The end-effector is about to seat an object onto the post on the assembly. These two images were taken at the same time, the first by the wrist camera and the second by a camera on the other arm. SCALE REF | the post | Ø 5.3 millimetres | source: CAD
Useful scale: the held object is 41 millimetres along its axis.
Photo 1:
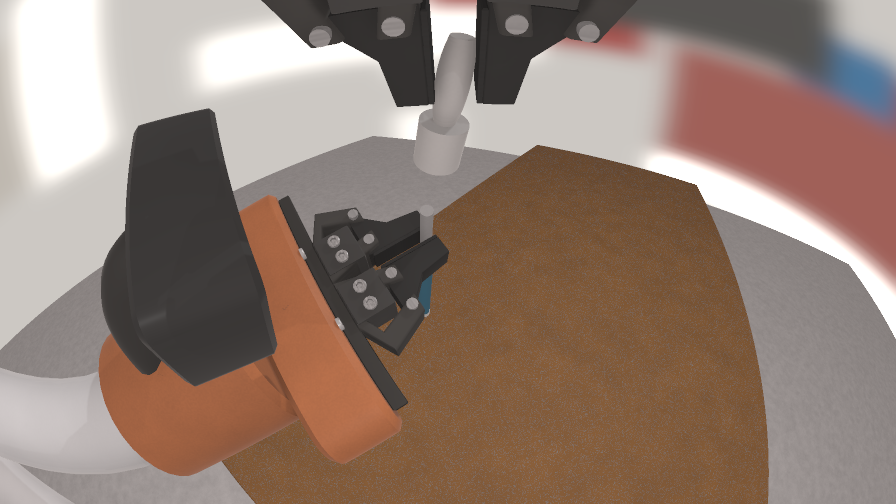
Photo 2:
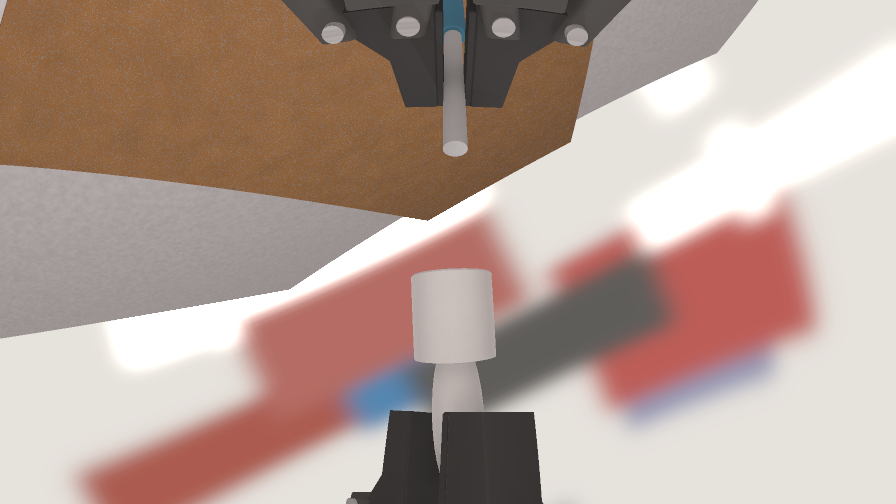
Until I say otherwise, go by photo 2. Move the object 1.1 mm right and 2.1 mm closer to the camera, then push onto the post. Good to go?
Not yet. Swing the object's rear end 2° left and 9° closer to the camera, pivoting on its leading end. Then make that move, and push it straight on.
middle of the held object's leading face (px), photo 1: (436, 160)
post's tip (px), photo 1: (426, 210)
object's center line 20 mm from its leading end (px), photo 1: (447, 106)
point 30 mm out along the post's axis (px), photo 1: (429, 155)
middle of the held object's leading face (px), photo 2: (451, 274)
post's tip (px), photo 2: (455, 148)
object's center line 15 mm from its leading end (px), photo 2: (455, 357)
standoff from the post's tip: 27.1 mm
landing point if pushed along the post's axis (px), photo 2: (450, 155)
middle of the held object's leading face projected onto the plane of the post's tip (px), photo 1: (433, 209)
